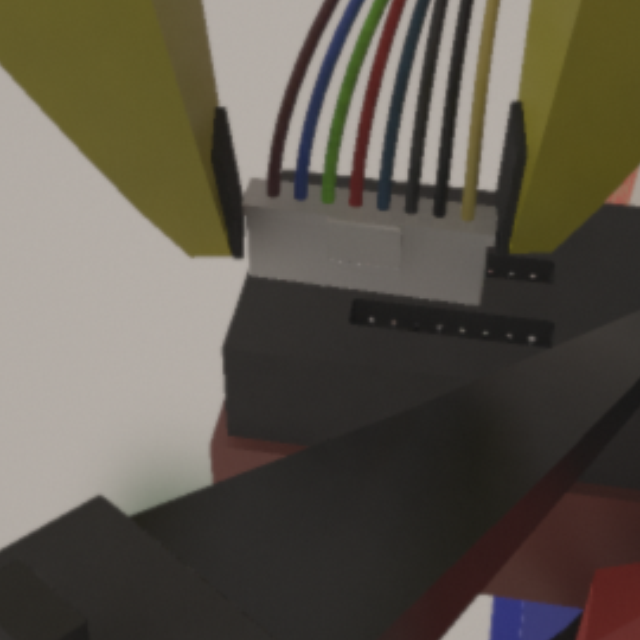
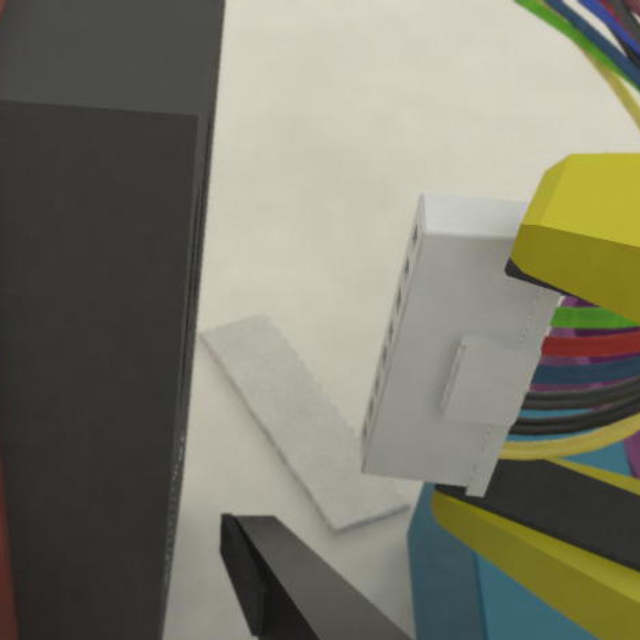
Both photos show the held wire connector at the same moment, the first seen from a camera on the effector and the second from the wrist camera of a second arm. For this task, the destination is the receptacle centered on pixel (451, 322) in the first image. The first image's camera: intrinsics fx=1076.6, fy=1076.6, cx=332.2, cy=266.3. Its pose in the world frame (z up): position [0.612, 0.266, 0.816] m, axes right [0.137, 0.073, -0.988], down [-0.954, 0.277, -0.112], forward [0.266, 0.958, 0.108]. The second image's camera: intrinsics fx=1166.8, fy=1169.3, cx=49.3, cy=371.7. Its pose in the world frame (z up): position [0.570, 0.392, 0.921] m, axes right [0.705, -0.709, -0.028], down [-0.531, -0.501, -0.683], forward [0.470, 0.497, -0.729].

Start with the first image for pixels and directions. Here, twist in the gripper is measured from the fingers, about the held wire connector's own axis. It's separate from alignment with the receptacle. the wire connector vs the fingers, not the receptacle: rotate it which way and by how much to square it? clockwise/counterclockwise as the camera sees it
counterclockwise, 9°

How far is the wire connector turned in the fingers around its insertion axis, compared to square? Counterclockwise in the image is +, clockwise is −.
-9°

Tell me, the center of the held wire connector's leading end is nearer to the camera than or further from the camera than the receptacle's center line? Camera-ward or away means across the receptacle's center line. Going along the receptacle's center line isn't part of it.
nearer

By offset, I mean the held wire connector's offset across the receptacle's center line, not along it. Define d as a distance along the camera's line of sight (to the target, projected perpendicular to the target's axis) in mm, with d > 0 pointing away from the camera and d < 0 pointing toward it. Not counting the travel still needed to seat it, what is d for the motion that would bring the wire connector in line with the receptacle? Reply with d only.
16.1

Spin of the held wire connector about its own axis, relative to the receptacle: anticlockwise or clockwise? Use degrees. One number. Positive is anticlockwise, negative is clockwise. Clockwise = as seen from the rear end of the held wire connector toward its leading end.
-1
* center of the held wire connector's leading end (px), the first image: [365, 278]
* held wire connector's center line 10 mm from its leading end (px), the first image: [368, 227]
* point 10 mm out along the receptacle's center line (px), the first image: [456, 280]
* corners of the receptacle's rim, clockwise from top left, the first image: [353, 298], [554, 321], [555, 348], [347, 324]
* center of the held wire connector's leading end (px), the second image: [387, 344]
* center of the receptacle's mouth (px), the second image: [188, 312]
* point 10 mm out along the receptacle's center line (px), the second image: [265, 320]
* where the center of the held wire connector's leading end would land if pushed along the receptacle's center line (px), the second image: [181, 323]
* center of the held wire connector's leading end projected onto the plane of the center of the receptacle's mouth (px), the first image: [360, 378]

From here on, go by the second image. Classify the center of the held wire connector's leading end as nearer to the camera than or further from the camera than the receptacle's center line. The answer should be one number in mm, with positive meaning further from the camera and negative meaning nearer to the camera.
-22.0

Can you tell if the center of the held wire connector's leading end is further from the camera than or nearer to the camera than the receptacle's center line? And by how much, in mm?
nearer, 22.0 mm
